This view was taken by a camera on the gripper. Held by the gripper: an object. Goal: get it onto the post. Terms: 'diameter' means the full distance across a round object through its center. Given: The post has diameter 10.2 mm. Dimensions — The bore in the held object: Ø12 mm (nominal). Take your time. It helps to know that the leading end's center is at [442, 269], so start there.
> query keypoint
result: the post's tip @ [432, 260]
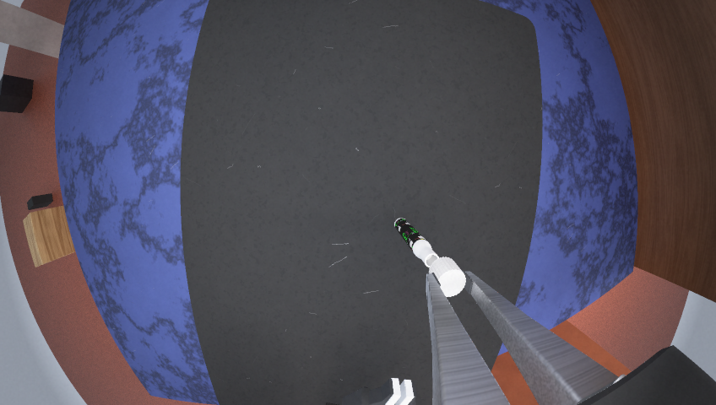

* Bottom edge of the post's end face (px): [431, 267]
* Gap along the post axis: 18.4 mm
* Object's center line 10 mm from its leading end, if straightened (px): [448, 276]
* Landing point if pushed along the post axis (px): [433, 259]
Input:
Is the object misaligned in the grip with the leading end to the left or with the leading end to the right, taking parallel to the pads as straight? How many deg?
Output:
0 degrees
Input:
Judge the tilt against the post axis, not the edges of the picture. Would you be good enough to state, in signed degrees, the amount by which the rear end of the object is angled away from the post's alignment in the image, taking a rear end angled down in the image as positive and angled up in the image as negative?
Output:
+4°
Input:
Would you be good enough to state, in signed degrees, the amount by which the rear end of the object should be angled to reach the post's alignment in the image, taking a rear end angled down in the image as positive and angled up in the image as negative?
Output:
-4°
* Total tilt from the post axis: 4 degrees
